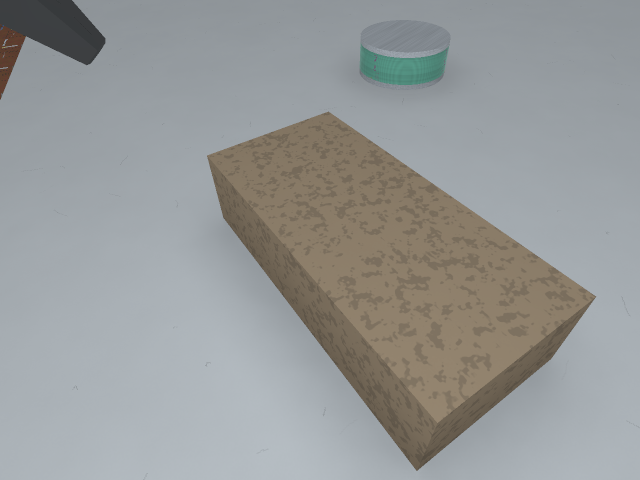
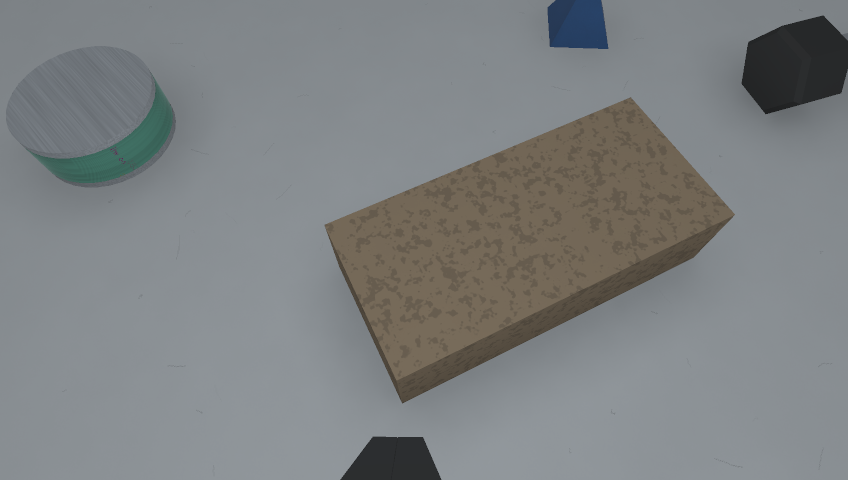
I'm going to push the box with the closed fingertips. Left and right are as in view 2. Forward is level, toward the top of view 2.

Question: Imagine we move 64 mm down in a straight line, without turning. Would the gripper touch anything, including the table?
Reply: No
